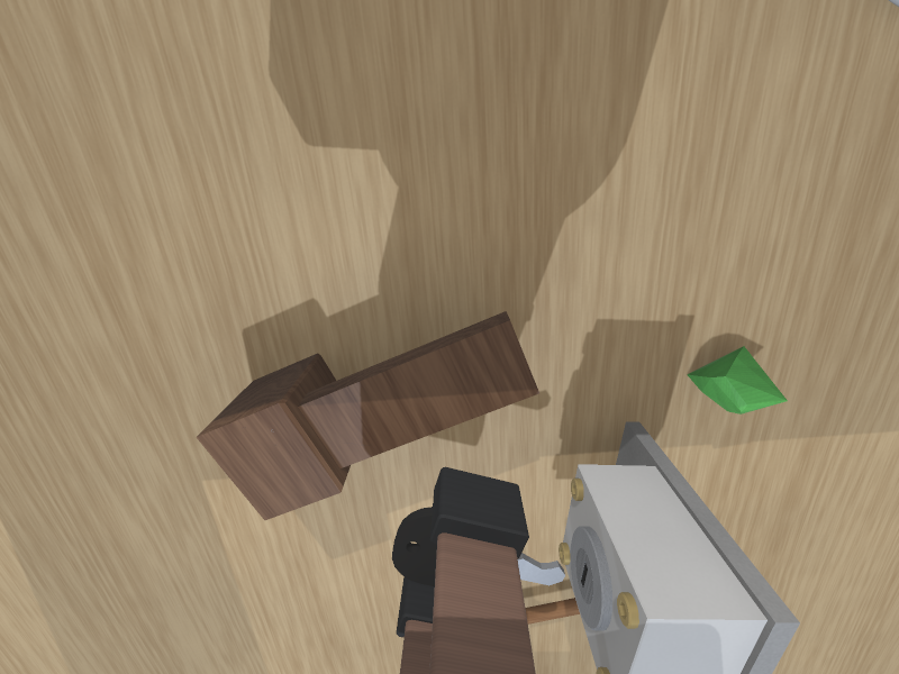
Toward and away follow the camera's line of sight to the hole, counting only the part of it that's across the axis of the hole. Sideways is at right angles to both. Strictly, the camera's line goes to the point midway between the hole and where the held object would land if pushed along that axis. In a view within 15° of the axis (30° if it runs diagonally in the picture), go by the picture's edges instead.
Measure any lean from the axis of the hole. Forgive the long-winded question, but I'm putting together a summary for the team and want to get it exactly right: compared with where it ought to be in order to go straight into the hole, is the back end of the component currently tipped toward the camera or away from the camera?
Toward
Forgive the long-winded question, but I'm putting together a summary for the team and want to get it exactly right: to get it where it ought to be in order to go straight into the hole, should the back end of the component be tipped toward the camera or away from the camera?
Away
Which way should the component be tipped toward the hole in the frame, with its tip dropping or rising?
rising
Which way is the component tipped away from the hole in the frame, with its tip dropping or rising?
dropping
